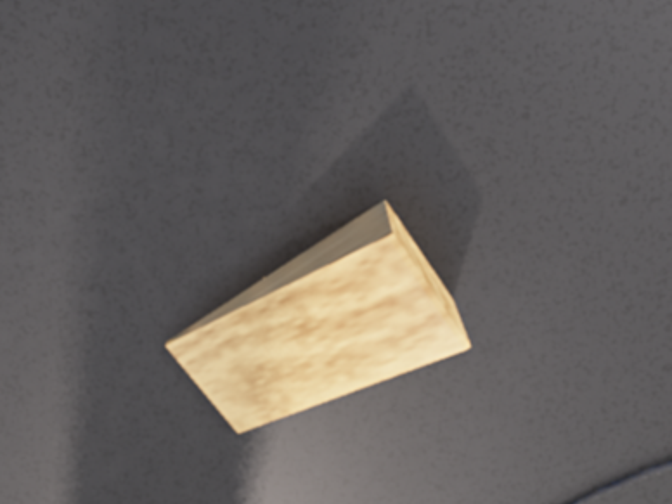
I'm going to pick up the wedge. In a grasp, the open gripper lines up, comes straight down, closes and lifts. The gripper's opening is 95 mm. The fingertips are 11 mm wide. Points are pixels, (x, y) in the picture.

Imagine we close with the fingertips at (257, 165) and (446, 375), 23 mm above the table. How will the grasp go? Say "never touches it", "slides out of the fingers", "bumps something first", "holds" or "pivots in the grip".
holds
